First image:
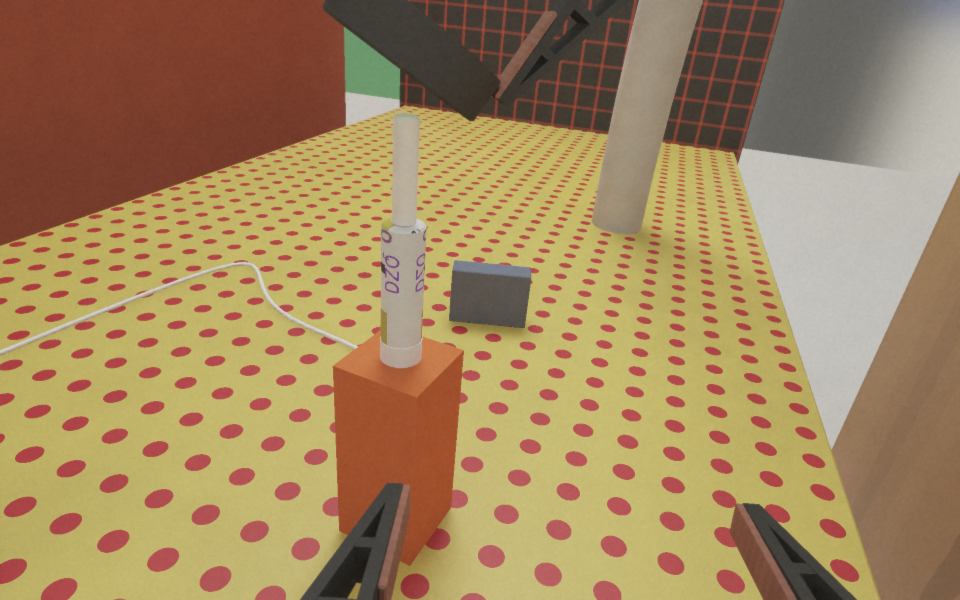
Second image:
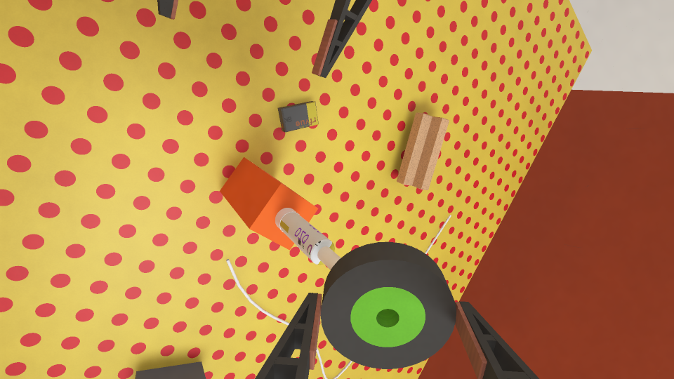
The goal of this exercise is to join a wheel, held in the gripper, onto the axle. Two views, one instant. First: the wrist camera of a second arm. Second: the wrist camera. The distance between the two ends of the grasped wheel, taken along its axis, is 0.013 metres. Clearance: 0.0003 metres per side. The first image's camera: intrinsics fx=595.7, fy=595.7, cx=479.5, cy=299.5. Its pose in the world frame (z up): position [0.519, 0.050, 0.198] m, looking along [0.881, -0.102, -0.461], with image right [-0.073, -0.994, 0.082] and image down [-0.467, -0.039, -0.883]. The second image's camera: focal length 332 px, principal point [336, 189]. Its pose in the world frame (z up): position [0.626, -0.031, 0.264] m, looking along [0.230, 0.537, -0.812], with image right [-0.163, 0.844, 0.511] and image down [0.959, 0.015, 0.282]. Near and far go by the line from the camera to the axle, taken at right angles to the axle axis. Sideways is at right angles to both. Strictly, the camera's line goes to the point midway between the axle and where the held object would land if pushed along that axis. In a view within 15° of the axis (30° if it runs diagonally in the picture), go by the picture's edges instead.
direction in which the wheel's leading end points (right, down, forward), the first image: [-0.59, 0.77, 0.23]
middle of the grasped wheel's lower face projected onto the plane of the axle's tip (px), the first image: [399, 117]
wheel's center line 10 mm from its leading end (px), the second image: [386, 312]
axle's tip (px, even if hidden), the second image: [360, 286]
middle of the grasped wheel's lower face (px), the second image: [384, 294]
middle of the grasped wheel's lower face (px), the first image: [400, 68]
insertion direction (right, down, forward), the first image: [-0.08, 0.88, 0.46]
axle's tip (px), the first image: [406, 115]
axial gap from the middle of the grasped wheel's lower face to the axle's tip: 13.1 mm
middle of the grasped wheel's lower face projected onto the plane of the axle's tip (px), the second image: [365, 278]

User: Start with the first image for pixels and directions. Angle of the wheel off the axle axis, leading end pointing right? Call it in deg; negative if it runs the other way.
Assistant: -32

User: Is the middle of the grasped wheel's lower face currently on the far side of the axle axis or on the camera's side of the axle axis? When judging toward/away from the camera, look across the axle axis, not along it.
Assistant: camera's side

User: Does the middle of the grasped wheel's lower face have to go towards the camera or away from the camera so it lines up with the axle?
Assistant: away
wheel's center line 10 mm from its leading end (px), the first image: [420, 36]
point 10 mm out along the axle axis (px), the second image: [374, 299]

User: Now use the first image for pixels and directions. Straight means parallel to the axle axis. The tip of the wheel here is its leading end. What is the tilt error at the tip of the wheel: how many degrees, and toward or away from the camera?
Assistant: 7° toward the camera

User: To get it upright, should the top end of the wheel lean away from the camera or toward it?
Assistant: toward
